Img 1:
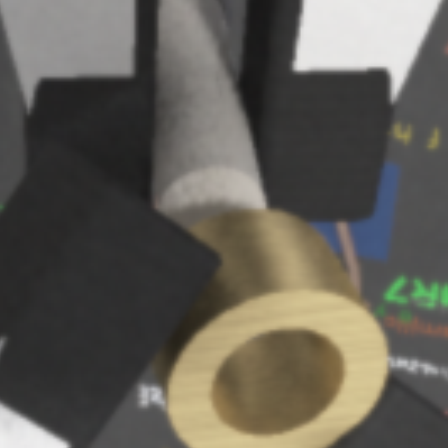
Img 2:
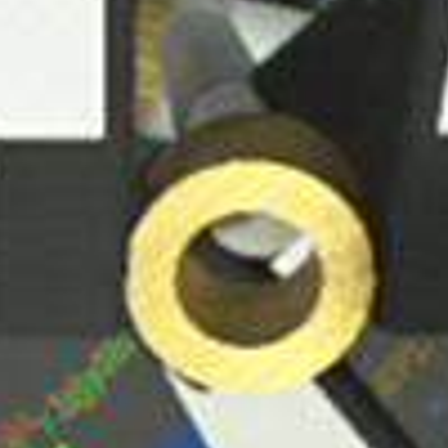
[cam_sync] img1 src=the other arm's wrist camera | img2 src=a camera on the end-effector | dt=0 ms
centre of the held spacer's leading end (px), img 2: (249, 221)
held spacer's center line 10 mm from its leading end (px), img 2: (248, 275)
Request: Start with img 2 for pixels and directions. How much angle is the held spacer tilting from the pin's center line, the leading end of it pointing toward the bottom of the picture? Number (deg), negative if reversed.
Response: -9
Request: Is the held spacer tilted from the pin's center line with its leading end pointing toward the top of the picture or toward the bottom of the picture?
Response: up
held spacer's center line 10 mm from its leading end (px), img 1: (274, 375)
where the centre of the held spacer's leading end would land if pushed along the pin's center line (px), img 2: (240, 195)
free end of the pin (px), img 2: (260, 198)
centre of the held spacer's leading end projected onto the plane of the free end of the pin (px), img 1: (223, 222)
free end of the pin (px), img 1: (211, 211)
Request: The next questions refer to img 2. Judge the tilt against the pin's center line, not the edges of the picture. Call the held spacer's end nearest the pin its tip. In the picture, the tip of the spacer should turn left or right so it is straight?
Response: left
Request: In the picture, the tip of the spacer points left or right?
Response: right
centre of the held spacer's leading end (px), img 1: (235, 295)
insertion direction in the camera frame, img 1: [0.02, -0.64, 0.77]
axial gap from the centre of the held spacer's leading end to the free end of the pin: 9.5 mm
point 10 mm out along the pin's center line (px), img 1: (224, 288)
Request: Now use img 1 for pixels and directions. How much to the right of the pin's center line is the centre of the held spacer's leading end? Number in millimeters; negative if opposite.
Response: 0.7
